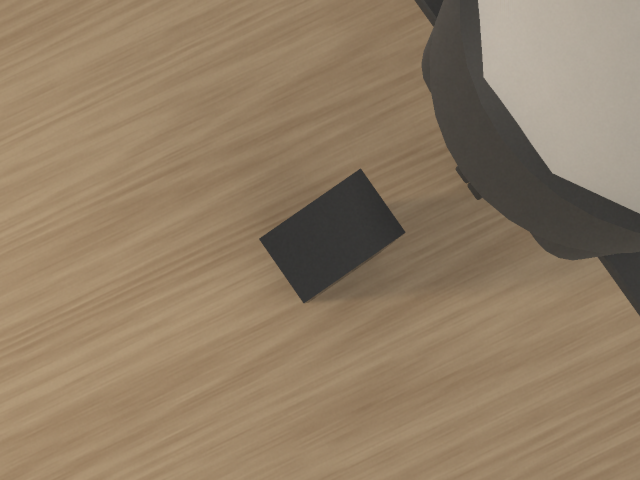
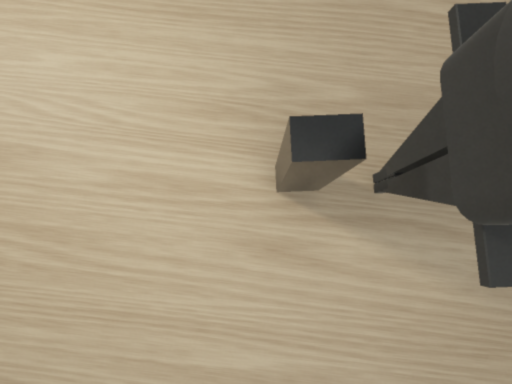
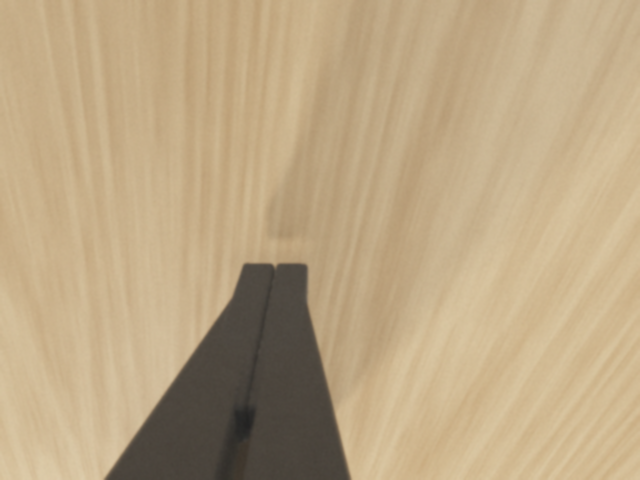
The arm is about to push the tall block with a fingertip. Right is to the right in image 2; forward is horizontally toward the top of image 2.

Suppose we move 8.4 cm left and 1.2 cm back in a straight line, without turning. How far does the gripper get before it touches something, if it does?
About 3.6 cm
